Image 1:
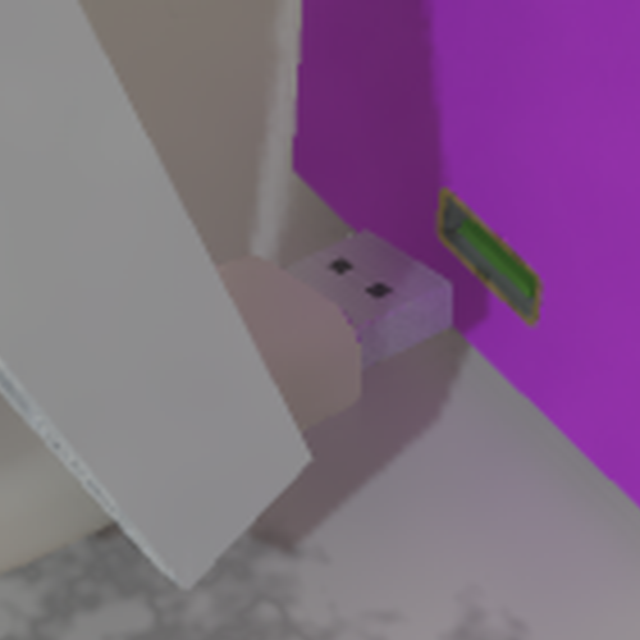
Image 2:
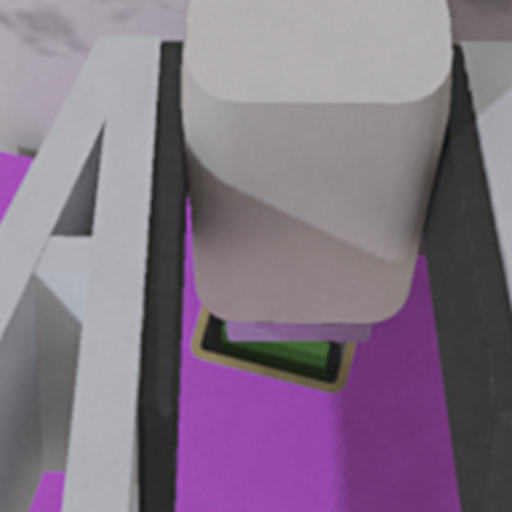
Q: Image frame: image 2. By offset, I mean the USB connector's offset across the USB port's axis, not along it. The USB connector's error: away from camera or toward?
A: Toward the camera.

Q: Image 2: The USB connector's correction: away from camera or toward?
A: Away from the camera.

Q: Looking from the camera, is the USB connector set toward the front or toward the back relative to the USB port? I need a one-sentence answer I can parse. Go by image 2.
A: It is set toward the front.

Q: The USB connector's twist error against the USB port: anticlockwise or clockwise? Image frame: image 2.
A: The twist error is anticlockwise.

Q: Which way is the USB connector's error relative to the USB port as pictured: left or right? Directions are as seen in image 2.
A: Right

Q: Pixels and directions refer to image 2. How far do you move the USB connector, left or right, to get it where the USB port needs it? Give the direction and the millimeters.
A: 1.9 mm left

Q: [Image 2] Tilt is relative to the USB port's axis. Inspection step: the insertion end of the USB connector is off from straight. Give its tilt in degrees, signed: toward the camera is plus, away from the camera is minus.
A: -5.3°

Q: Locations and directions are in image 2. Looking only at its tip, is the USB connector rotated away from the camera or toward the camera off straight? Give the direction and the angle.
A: Away from the camera, 5.3°
